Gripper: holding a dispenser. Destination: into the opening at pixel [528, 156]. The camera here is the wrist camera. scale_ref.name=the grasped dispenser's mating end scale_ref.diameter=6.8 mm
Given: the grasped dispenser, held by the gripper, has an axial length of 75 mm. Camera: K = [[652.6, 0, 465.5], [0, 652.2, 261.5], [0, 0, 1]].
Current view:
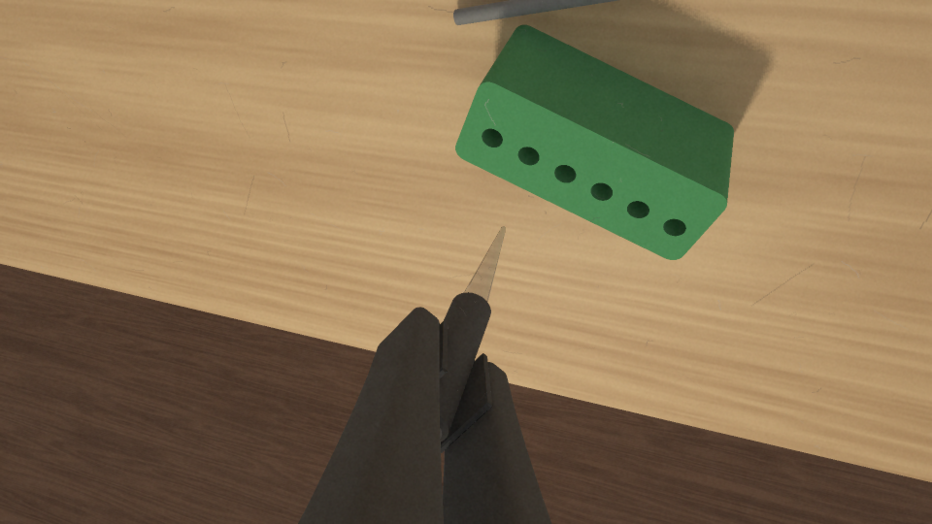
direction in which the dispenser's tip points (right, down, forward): [0.25, -0.55, 0.80]
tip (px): (503,228)
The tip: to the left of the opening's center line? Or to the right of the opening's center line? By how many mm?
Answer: right, 2.2 mm
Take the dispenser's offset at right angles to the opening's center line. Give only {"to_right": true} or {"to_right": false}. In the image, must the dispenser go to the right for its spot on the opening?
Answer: {"to_right": false}
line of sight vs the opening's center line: 37.5°
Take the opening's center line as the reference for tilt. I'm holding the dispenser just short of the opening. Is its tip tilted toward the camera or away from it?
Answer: Away from the camera.
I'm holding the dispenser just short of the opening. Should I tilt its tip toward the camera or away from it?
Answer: Toward the camera.
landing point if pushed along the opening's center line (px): (541,144)
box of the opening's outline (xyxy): [518, 146, 539, 165]
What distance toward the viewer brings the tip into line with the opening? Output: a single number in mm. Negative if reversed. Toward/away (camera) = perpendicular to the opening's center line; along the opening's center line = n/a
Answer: -6.4
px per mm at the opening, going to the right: 3.0
